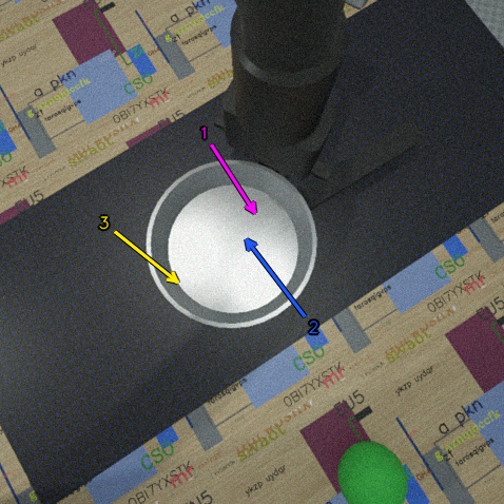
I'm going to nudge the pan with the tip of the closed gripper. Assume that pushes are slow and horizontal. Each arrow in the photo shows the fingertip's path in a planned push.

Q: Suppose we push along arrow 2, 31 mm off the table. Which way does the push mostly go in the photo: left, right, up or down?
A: up

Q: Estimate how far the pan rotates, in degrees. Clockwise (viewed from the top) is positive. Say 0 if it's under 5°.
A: 0
